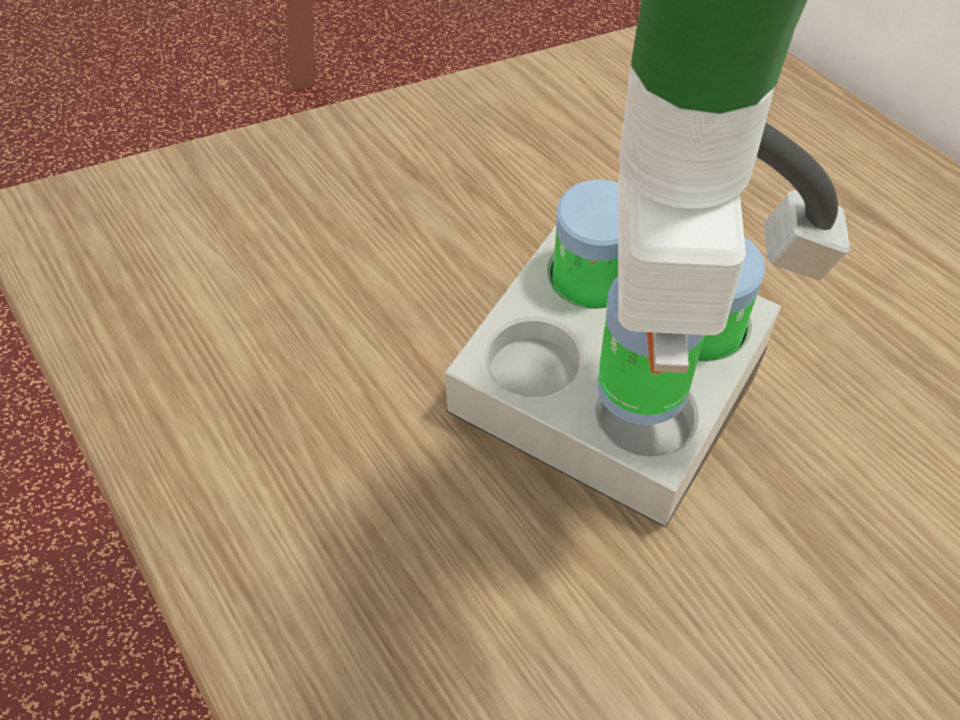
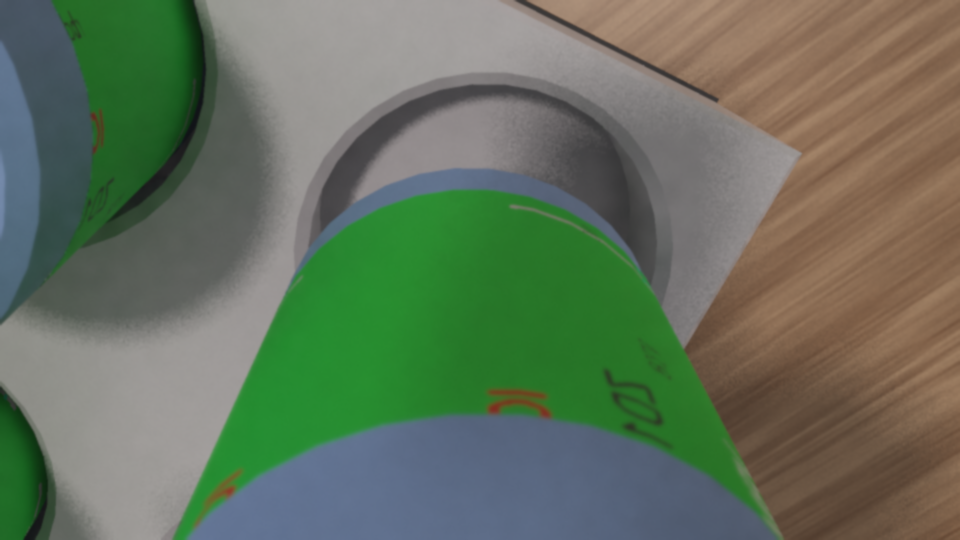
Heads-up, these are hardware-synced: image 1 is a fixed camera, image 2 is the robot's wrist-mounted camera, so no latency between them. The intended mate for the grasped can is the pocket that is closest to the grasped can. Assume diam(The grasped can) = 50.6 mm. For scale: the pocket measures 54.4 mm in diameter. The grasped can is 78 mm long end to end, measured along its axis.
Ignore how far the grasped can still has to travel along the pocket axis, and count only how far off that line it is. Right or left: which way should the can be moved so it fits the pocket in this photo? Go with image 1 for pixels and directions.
right

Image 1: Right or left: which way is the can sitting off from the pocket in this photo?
left

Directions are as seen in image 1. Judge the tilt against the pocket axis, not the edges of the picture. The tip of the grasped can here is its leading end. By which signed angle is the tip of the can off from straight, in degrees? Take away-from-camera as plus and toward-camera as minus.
-3°

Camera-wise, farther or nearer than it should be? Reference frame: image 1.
Farther

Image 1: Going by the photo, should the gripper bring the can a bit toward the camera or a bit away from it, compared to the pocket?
A bit toward the camera, 2.9 mm.
